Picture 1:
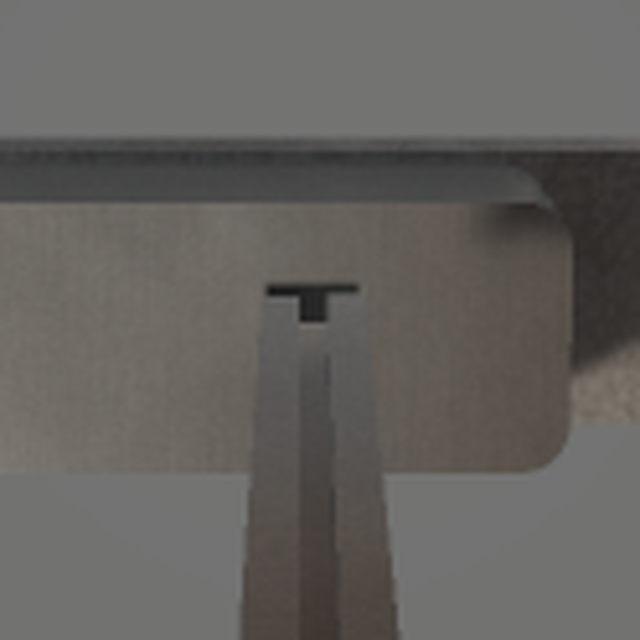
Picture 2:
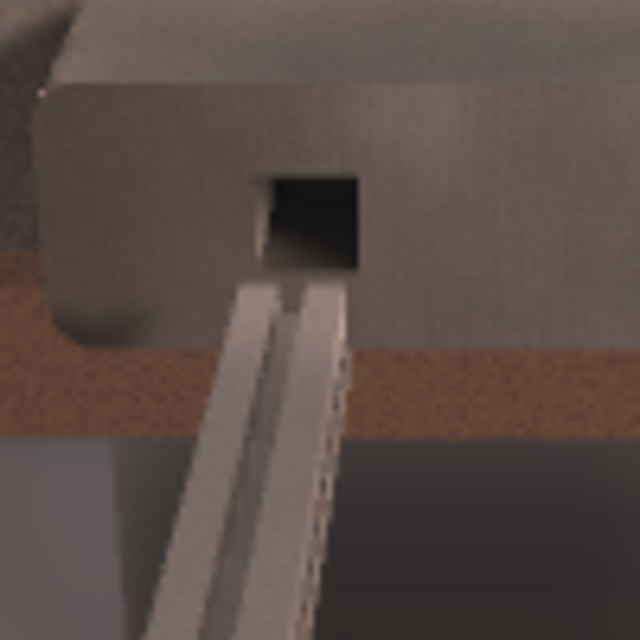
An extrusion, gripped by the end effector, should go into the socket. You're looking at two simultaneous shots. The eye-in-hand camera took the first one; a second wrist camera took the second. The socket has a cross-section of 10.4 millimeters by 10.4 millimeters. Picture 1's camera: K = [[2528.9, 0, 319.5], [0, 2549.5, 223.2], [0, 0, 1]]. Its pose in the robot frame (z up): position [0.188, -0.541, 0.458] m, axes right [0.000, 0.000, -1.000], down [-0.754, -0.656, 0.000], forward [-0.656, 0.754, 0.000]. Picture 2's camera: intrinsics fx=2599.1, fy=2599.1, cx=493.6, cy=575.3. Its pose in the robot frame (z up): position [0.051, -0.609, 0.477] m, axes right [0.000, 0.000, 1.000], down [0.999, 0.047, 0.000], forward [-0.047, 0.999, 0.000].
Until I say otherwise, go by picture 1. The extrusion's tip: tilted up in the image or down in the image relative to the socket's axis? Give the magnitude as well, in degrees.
3° up
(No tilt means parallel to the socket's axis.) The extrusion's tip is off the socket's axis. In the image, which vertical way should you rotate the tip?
Down
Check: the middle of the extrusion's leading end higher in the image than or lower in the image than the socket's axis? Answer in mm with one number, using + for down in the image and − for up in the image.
-3
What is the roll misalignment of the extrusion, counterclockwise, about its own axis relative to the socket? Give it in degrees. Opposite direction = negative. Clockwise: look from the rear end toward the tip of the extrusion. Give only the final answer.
0
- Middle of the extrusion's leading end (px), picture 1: (313, 345)
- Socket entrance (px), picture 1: (313, 333)
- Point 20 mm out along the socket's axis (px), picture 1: (313, 372)
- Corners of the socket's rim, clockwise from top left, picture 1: (264, 284), (362, 284), (362, 381), (265, 381)
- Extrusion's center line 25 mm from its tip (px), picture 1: (314, 417)
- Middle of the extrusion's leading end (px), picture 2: (294, 334)
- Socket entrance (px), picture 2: (307, 224)
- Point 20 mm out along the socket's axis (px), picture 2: (294, 304)
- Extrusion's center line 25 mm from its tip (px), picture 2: (273, 438)
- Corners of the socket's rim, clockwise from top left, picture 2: (253, 176), (356, 176), (359, 271), (258, 271)
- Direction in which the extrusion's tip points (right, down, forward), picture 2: [0.01, -0.45, 0.89]
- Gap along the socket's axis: 21 mm
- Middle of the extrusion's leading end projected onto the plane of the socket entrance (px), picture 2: (308, 250)
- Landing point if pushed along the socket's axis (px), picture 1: (313, 307)
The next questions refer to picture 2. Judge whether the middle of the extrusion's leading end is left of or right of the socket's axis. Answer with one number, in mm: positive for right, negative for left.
1
